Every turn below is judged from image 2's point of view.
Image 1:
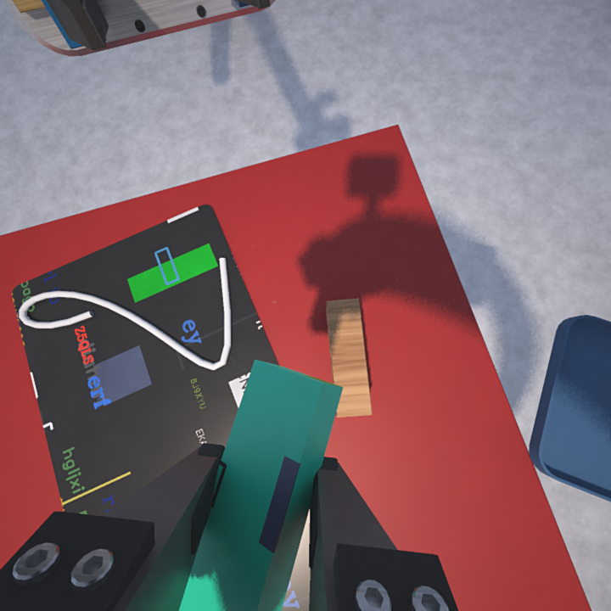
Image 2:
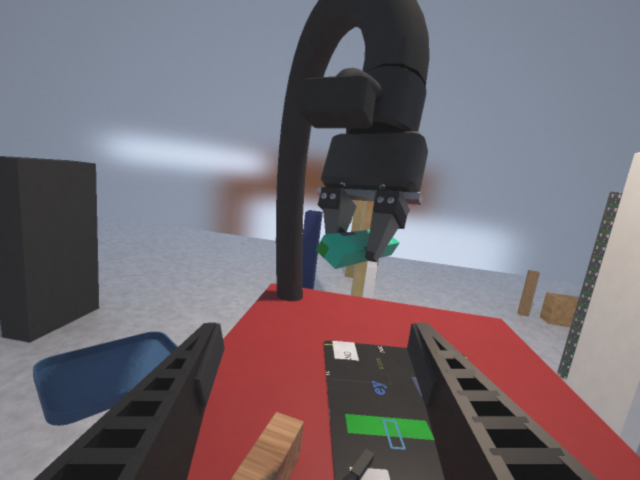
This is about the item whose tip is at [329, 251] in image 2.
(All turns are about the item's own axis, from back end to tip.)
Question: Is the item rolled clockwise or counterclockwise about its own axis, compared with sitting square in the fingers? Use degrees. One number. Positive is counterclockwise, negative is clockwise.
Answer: -29
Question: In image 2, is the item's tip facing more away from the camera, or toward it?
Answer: Toward
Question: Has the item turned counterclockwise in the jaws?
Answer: No
